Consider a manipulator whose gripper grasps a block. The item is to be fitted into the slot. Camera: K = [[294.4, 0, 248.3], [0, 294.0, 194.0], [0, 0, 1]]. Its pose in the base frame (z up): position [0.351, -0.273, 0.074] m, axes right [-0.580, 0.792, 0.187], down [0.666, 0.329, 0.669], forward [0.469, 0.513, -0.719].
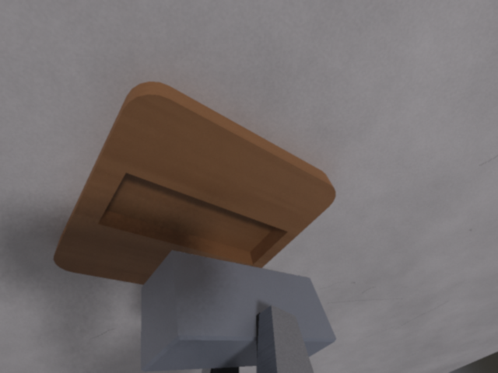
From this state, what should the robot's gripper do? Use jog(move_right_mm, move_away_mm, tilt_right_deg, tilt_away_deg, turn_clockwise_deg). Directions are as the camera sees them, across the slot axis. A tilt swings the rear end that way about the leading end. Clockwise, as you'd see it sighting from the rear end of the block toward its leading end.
jog(-8.4, -14.1, -3, -2, -1)
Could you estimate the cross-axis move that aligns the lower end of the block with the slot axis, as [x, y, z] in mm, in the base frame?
[-6.2, -15.2, 0.0]
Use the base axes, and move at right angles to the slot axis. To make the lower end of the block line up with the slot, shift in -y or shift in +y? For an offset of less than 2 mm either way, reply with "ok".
-y
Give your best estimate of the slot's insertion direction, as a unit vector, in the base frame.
[0.00, 0.00, -1.00]
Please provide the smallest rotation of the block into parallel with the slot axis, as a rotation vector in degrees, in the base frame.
[4, 0, 0]
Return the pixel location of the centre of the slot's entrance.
[202, 228]
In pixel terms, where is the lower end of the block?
[235, 280]
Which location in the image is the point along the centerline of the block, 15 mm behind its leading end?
[245, 323]
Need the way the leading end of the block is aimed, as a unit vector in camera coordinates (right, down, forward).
[-0.24, -0.69, 0.68]
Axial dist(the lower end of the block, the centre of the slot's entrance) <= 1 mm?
no
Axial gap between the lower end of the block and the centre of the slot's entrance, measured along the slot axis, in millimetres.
13 mm
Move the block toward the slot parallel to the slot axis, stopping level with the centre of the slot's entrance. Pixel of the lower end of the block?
[229, 249]
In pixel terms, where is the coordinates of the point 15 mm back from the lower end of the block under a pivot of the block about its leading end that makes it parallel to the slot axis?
[242, 323]
